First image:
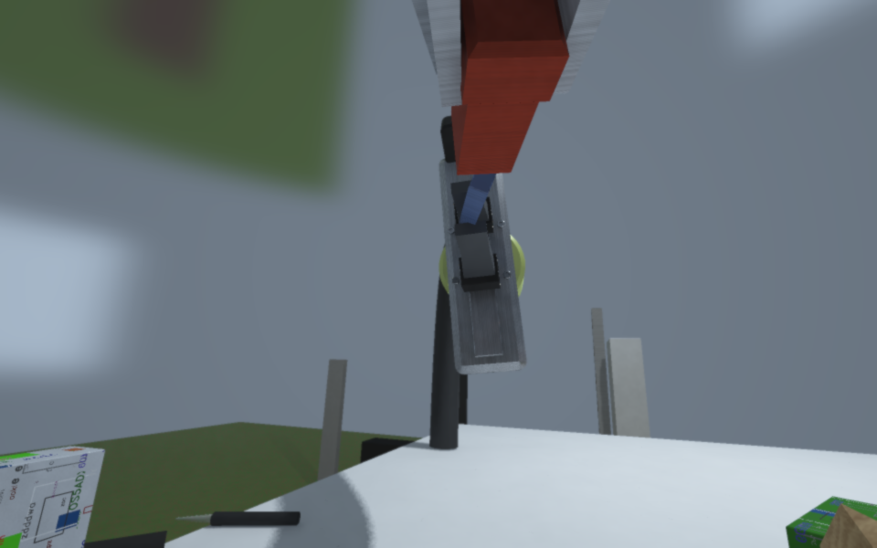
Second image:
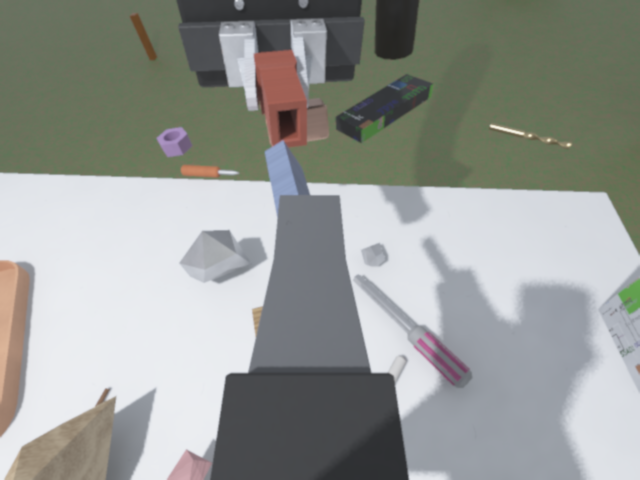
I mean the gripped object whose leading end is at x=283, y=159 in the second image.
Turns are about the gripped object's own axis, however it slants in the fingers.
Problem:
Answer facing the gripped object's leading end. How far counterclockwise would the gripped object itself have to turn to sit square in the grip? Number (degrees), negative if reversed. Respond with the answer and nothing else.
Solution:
+27
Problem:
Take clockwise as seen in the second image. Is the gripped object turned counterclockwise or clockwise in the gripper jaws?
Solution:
Counterclockwise
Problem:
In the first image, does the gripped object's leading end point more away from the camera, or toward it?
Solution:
Toward
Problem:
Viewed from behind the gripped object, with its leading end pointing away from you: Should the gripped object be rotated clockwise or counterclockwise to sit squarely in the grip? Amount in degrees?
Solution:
Clockwise, 27°
